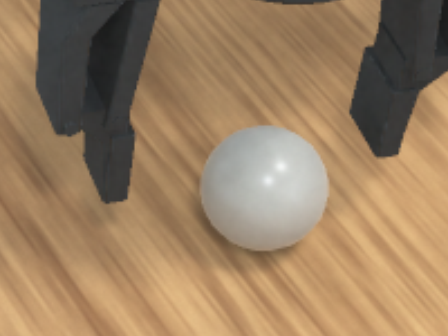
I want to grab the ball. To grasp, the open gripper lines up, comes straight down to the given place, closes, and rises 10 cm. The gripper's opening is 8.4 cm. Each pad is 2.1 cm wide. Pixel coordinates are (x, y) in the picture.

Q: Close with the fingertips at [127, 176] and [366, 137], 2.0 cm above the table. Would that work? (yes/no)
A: yes
